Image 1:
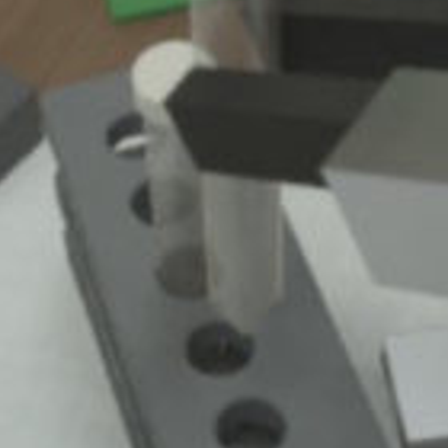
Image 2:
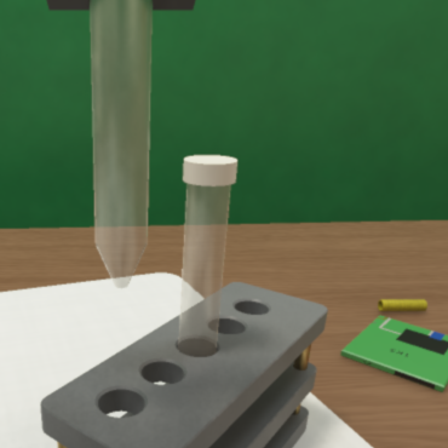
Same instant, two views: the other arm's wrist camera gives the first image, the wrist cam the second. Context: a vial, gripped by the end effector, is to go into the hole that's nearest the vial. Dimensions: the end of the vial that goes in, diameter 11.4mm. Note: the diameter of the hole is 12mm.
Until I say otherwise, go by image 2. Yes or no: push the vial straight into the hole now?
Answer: Yes. It's lined up and straight, so slide it straight in.
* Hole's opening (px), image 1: [250, 427]
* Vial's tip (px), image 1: [246, 327]
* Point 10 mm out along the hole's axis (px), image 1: [249, 397]
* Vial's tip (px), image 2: [121, 285]
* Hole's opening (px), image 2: [121, 400]
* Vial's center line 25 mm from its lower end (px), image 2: [121, 175]
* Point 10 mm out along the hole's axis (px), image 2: [121, 366]
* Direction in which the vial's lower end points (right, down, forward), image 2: [0.00, 0.91, 0.41]
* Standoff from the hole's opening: 31.6 mm
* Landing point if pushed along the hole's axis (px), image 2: [121, 400]
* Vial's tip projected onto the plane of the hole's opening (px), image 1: [250, 427]
